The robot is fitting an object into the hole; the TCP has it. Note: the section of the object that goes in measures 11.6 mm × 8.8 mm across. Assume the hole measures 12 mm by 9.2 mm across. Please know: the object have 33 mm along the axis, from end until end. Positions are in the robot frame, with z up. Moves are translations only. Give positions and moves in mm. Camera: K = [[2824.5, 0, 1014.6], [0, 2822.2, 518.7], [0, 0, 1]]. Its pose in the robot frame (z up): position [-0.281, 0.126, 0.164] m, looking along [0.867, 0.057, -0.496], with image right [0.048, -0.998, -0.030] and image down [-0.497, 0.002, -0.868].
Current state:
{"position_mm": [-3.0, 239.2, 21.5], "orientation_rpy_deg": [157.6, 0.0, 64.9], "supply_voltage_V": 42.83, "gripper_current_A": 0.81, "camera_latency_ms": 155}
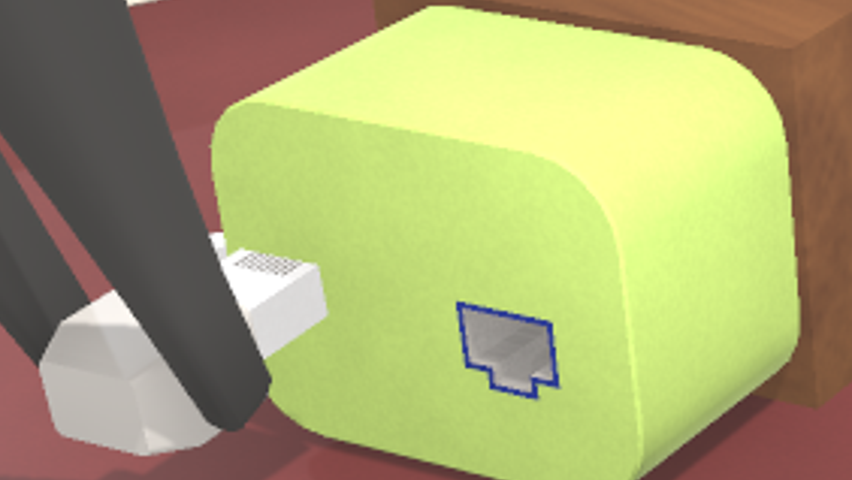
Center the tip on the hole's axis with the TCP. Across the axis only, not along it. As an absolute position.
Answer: [-14.8, 213.7, 16.7]
